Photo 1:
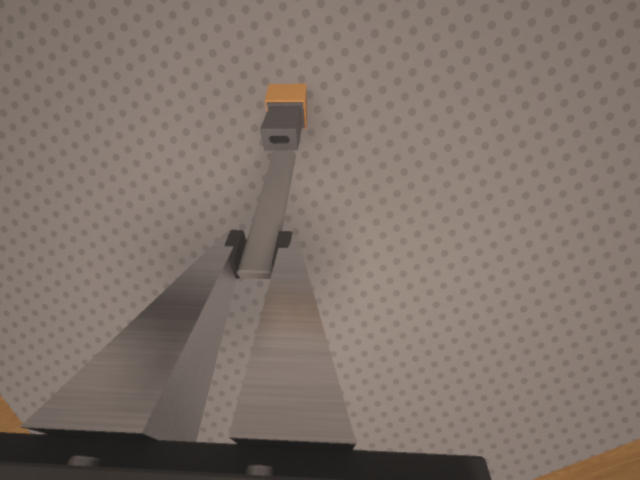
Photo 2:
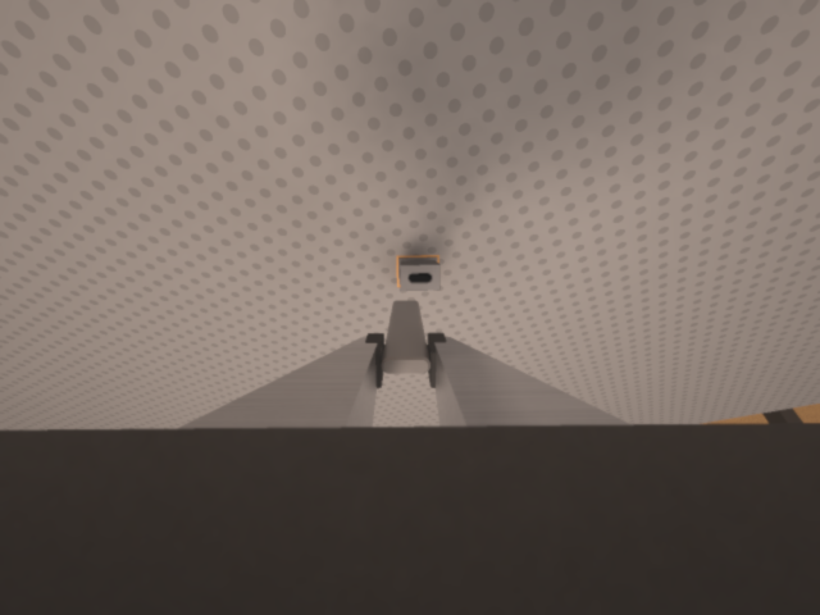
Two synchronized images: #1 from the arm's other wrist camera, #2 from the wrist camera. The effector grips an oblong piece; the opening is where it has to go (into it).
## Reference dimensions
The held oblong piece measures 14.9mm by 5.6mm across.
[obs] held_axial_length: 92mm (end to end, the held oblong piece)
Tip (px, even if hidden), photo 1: (284, 154)
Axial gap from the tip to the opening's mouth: 37 mm
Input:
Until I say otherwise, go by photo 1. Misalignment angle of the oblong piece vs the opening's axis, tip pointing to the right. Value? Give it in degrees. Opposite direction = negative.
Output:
0
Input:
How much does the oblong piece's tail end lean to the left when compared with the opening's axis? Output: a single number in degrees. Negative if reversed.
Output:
0
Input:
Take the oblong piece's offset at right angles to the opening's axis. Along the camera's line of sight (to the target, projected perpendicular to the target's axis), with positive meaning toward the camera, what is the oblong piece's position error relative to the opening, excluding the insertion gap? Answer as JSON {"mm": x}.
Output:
{"mm": 13}
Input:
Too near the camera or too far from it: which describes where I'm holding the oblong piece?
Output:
Too near the camera.
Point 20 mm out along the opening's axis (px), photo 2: (421, 282)
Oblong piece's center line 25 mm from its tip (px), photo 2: (405, 315)
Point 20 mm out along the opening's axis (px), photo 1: (275, 154)
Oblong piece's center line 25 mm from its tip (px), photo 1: (278, 177)
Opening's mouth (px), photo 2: (420, 277)
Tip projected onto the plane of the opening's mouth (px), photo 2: (405, 293)
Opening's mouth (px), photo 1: (279, 140)
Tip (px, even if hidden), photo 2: (405, 304)
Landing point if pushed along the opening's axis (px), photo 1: (290, 126)
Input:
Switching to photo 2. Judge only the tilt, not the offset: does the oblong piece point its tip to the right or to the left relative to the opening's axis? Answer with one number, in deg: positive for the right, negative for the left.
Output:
0
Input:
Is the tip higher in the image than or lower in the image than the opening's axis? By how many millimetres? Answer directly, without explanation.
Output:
11 mm lower
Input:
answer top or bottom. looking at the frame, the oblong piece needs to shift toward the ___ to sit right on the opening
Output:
top
